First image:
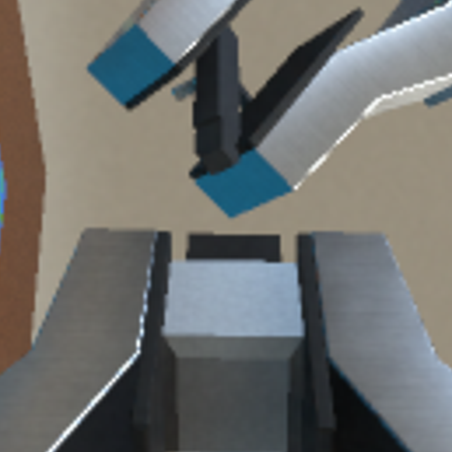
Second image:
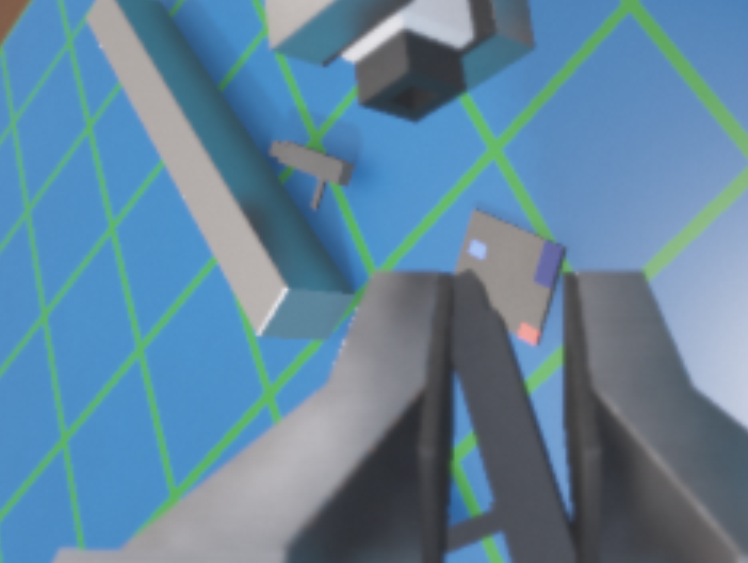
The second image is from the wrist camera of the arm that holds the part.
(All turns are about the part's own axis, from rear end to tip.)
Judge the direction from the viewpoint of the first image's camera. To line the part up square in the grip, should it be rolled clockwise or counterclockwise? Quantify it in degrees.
Counterclockwise, 15.7 degrees

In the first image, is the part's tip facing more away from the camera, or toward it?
Toward

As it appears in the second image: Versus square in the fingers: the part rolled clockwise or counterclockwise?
Counterclockwise
